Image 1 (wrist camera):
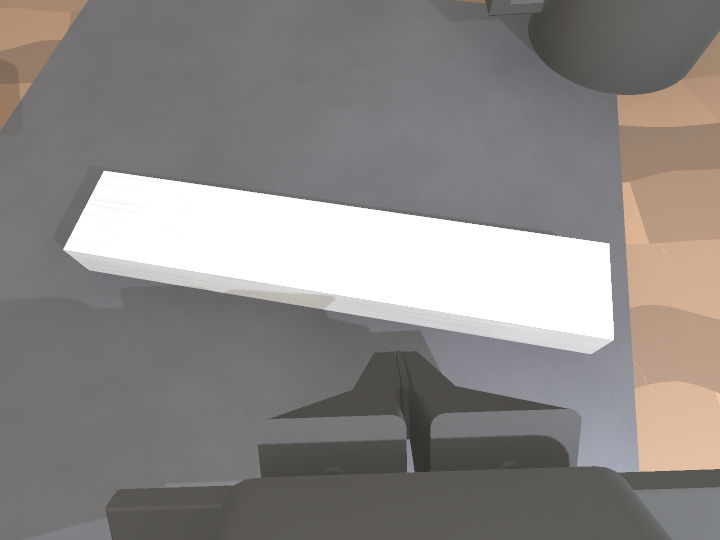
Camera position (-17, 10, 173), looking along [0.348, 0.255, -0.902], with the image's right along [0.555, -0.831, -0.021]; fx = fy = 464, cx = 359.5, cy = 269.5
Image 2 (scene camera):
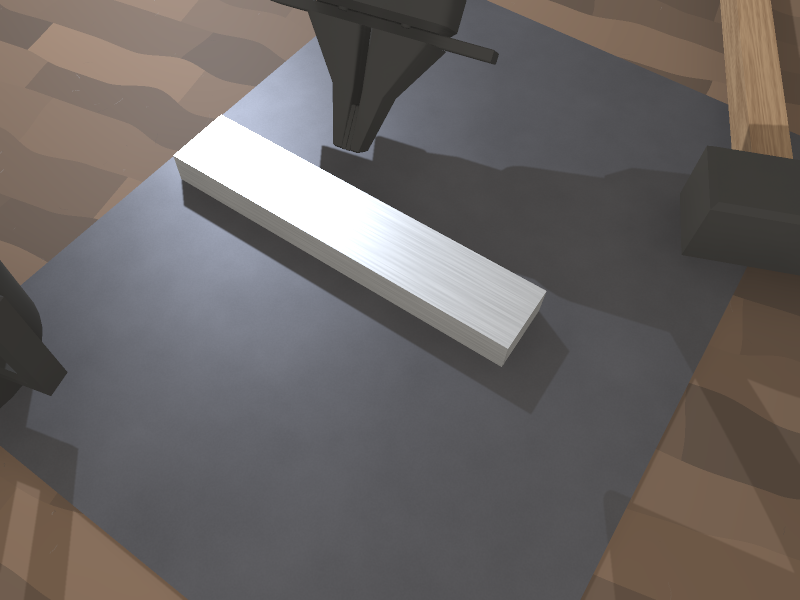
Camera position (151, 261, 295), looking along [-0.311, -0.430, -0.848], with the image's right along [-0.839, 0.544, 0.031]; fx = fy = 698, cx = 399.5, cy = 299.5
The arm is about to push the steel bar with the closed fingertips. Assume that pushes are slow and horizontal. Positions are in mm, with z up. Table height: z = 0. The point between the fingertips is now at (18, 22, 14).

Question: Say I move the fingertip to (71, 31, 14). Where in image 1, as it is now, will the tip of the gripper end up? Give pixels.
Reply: (448, 247)

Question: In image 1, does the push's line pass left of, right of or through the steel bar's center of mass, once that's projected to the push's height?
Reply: Right of it

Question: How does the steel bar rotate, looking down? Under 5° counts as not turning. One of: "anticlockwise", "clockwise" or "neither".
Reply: anticlockwise

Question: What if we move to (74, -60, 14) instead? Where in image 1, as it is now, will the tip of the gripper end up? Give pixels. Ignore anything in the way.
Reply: (688, 370)

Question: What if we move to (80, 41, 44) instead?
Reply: (449, 172)

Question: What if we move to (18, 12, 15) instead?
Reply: (420, 390)
